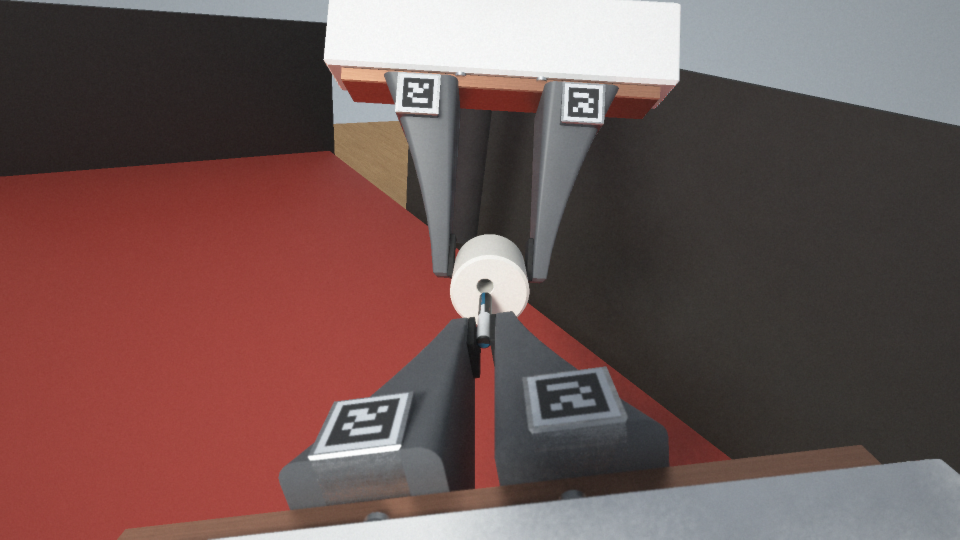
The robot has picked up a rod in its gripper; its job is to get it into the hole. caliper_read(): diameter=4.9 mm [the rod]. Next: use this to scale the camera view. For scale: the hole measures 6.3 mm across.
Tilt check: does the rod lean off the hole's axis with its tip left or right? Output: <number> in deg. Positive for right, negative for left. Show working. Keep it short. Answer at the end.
Tip at (485, 297)
30 mm back along its center line: (483, 337)
If it were straight, that would be at (485, 335)
The difference has a component of 1.1 px left
At about 3.08 px/mm, that's 1.1 / 3.08 = 0.4 mm
Its tail end leans asin(0.4 / 30) = 1° that way, so its tip points right
=> 1

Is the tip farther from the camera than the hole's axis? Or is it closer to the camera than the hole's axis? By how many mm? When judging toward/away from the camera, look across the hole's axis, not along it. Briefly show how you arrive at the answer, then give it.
Tip at (485, 297), hole at (485, 286)
Gap along the axis ≈ 2.1 mm
Pushed straight in, it lands at (485, 295)
Its miss has a component of 8.2 px farther from the camera
Scale that way ≈ 2.38 px/mm
Offset = 8.2 / 2.38 = 3.4 mm
=> farther, 3.4 mm
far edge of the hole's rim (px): (485, 294)
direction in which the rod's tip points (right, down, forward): [0.03, -0.38, 0.93]
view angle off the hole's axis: 23 degrees
